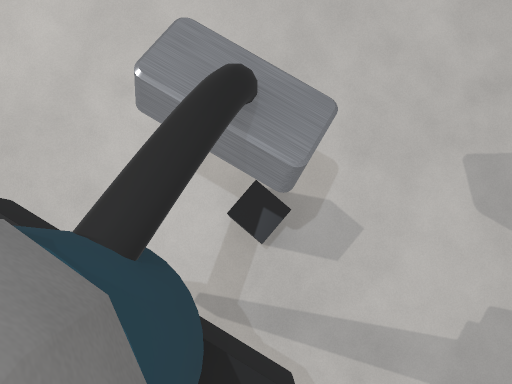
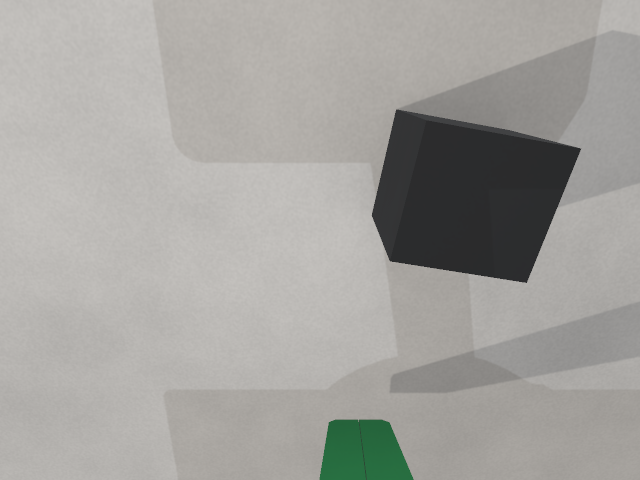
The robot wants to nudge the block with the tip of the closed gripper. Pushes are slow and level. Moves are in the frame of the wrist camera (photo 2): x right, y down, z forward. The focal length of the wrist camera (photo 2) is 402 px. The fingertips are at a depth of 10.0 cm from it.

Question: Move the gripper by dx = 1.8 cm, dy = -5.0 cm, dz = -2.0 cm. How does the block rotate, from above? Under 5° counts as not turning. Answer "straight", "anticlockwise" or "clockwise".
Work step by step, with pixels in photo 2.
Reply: The push goes from (358, 426) to (457, 221).
In photo 2, it goes mostly up.
The center of mass is at (455, 188). Projected to the push's height, it's at (450, 184).
The push's line passes right of the center of mass.
Pushing up, right of the center of mass, turns it counterclockwise.
Answer: anticlockwise
